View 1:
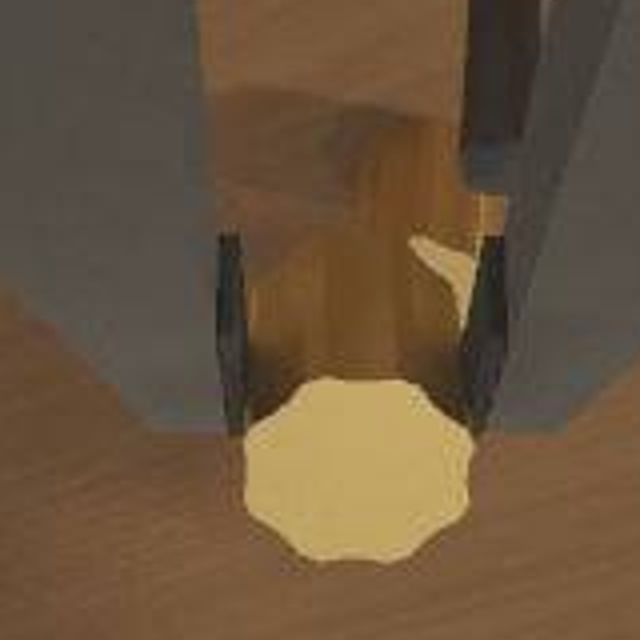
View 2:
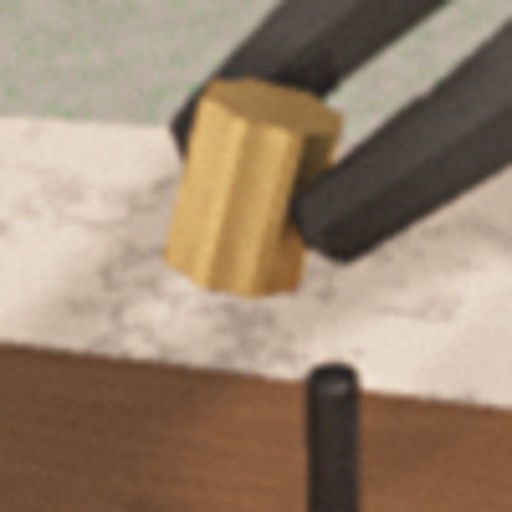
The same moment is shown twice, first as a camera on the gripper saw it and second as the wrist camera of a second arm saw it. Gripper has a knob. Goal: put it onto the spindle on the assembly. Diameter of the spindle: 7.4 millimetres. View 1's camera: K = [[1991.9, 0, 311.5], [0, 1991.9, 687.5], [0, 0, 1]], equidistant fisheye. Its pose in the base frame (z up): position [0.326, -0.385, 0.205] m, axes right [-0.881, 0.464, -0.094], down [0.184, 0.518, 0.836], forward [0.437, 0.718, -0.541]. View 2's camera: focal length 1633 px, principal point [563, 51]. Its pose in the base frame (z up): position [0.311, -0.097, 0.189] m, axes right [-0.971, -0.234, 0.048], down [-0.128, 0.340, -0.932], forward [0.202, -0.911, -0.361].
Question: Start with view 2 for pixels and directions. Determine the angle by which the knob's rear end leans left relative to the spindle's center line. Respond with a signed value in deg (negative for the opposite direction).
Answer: -15
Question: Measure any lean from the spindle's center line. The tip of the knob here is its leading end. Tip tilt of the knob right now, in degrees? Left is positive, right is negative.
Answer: +15°
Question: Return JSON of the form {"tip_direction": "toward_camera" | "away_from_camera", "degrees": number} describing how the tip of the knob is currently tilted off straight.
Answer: {"tip_direction": "toward_camera", "degrees": 5}
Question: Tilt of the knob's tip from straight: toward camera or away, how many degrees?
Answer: Toward, 5°
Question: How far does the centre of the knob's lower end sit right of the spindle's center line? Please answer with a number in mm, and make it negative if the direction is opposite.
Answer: -12.8
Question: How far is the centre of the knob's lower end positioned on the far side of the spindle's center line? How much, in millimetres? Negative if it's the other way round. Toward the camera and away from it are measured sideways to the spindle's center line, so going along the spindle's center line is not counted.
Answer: 5.0
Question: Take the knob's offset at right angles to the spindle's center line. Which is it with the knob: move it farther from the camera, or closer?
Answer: Move it closer to the camera, 5.0 mm.
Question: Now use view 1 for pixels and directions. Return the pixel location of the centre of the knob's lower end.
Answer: [353, 319]
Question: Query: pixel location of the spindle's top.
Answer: [497, 171]
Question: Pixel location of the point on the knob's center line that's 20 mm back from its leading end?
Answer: [357, 450]
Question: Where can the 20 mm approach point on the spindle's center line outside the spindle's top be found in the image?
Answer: [490, 329]
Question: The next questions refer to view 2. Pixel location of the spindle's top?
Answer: [333, 372]
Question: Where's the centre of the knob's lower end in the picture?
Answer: [233, 267]
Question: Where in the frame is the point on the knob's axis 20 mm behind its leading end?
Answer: [269, 128]
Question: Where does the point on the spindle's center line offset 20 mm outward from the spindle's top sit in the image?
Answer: [332, 239]
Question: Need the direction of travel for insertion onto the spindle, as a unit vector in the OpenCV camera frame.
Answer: [-0.05, 0.93, 0.36]
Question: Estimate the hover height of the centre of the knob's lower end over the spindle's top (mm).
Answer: 13.7 mm
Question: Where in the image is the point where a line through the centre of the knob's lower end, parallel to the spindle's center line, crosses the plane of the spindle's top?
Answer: [236, 357]
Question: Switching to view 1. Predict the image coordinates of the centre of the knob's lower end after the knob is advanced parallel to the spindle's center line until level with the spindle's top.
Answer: [364, 215]
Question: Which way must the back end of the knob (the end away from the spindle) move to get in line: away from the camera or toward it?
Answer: Away from the camera
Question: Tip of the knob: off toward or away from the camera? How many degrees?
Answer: Away, 15°
